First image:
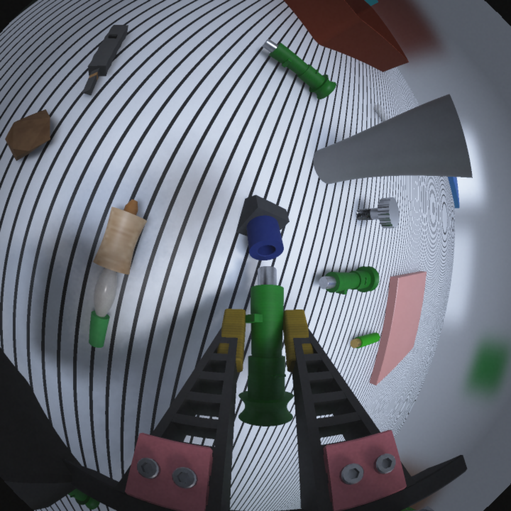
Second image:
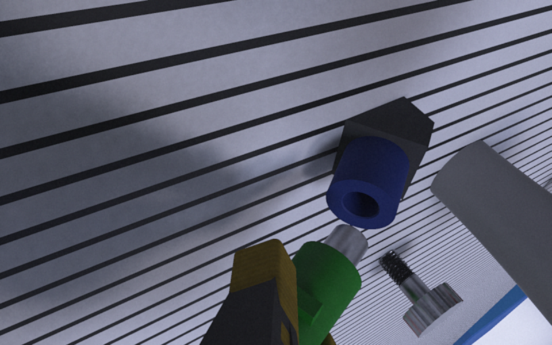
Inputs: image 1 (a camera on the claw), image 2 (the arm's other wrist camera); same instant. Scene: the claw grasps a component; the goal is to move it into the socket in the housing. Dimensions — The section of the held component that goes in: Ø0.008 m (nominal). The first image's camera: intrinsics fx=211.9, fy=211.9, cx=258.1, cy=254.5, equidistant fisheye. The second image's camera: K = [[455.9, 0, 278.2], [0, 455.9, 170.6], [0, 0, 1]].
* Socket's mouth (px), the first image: (266, 250)
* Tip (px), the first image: (267, 269)
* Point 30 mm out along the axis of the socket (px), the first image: (276, 313)
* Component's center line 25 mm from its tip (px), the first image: (266, 329)
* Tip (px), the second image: (351, 238)
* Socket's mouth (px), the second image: (360, 205)
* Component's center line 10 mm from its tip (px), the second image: (326, 272)
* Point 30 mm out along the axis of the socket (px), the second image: (317, 326)
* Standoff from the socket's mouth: 10 mm
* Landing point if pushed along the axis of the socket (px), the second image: (364, 201)
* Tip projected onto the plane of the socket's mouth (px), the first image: (264, 249)

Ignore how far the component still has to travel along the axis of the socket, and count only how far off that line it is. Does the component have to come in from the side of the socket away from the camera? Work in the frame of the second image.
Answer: No
